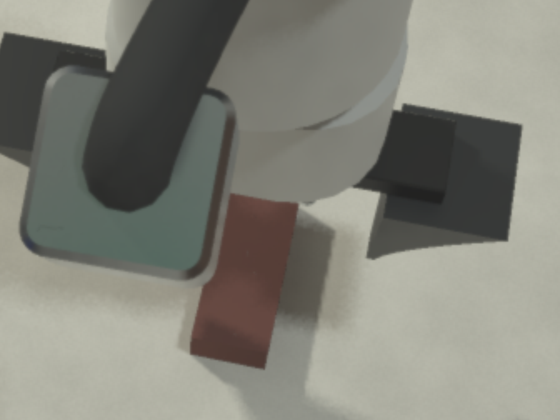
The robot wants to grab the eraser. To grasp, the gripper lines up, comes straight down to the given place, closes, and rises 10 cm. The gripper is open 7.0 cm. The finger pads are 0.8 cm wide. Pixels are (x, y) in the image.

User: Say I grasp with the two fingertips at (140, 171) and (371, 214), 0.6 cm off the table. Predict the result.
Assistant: It's held firmly, and lifts cleanly.
